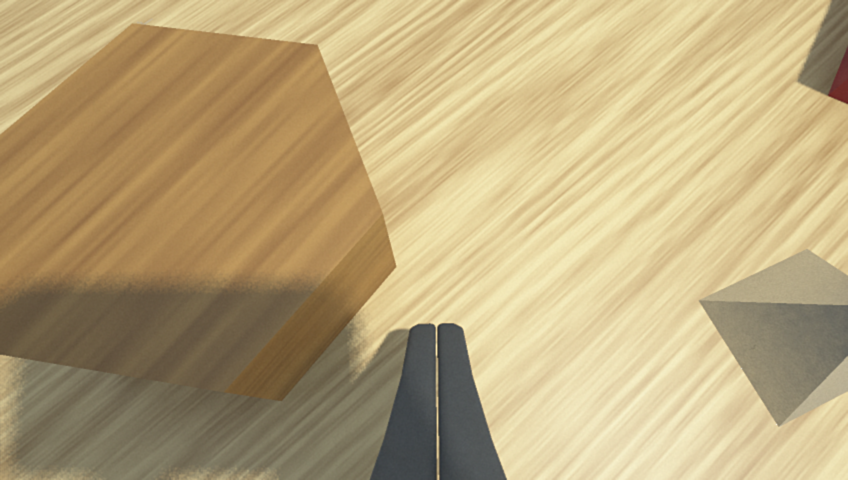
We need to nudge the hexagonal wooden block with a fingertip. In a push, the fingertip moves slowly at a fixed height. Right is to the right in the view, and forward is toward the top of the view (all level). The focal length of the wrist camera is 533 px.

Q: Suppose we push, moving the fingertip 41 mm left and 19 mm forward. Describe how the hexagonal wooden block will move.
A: It slides along with almost no turn.
